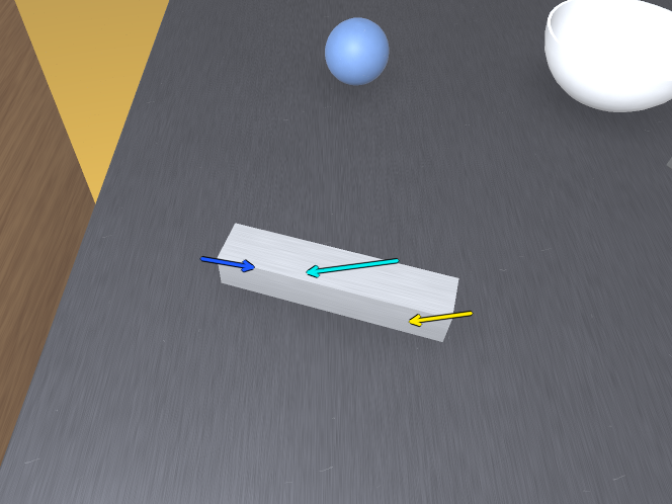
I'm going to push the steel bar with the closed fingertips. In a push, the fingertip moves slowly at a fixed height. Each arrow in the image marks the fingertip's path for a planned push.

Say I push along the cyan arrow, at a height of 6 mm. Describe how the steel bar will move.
It slides, and turns counterclockwise by about 5° (seen from above).
